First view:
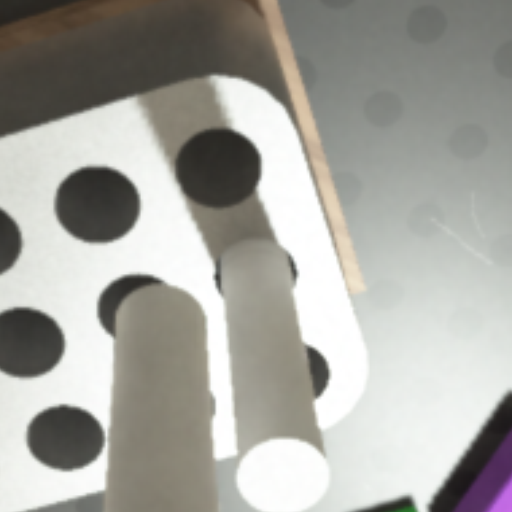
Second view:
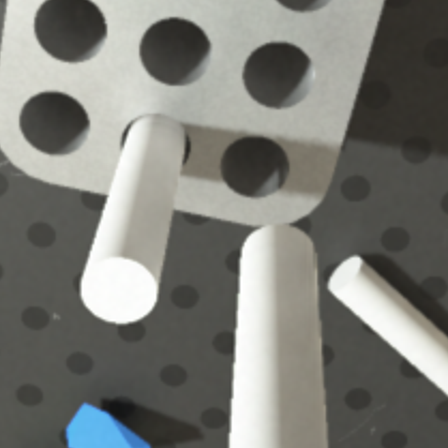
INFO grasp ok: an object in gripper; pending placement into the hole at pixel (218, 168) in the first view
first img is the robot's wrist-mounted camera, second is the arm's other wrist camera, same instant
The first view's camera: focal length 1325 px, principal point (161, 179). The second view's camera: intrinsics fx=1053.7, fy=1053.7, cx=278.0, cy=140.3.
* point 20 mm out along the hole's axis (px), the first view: (224, 228)
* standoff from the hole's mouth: 44 mm
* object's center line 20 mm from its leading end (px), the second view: (278, 330)
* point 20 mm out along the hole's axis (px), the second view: (252, 218)
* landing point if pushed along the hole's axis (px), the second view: (278, 132)
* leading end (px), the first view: (161, 320)
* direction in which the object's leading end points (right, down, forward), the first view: [0.00, -0.41, 0.91]
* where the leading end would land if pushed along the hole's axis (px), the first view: (161, 168)
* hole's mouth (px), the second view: (254, 167)
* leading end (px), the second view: (278, 253)
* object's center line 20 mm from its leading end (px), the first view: (161, 417)

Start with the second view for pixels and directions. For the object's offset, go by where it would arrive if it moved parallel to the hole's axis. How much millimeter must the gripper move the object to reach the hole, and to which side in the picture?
4 mm to the left

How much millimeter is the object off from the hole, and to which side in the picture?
4 mm to the right
